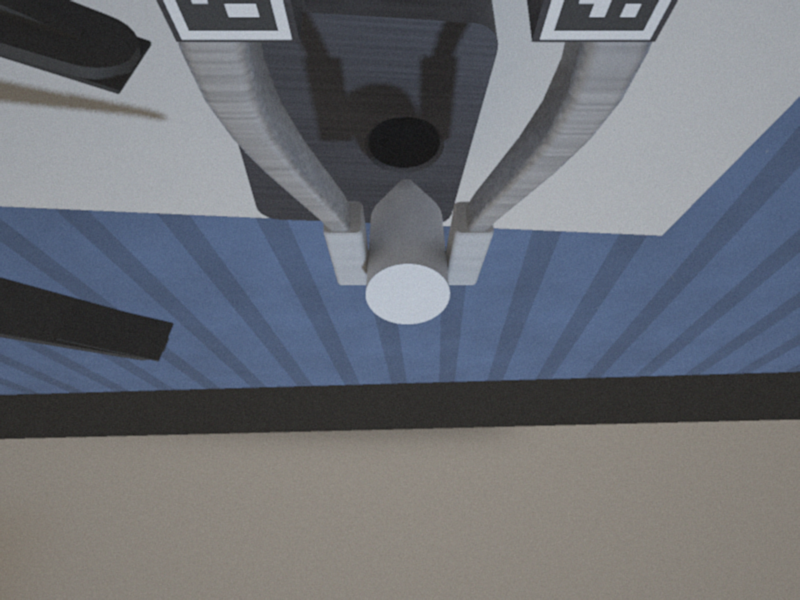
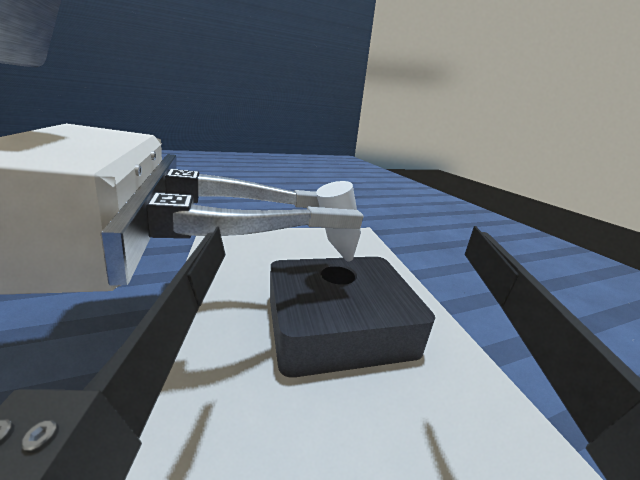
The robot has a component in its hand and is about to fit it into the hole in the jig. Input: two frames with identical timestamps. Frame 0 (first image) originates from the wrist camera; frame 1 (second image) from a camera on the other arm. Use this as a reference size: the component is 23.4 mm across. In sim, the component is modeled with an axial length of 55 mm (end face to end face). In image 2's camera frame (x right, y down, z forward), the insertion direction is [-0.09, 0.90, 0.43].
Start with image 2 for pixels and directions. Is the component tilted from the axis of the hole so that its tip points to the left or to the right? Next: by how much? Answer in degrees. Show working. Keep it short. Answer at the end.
Tip at (349, 258)
50 mm back along its center line: (335, 196)
If it were straight, that would be at (359, 192)
The difference has a component of 22.3 px to the left
At about 1.55 px/mm, that's 22.3 / 1.55 = 14.4 mm
Its rear end leans asin(14.4 / 50) = 17° that way, so its tip points to the right
Final answer: 17° right

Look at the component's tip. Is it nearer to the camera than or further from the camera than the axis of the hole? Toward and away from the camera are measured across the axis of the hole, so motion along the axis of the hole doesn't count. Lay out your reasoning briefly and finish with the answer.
Image 2: tip at (349, 258), hole at (338, 273)
Image 1: tip at (406, 186), hole at (404, 146)
Let g be the gap along the axis, d the offset away from image 2's camera, and s the offset to the right in image 2
s ≈ 6.3 mm
In image 2 it looks 11.7 mm out along the axis: 0.85 g + 0.52 d - 0.01 s = 11.7
In image 1 it looks 0.3 mm across the axis (right is positive): 0.89 d - 0.46 s = 0.3
Solving: g = 11.6 mm, d = 3.6 mm
Final answer: further

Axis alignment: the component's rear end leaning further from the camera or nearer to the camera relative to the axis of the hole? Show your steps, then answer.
If it were straight, the component would be seen about 62° from end-on
It's seen about 54° from end-on
Its rear end leans 62 - 54 = 8° nearer to the camera, so its tip points further from the camera
Final answer: nearer
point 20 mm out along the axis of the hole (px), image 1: (405, 192)
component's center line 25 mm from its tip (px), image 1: (406, 229)
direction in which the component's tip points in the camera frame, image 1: [0.00, -0.71, 0.71]
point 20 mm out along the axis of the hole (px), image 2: (341, 249)
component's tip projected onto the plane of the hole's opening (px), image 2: (347, 272)
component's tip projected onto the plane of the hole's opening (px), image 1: (405, 160)
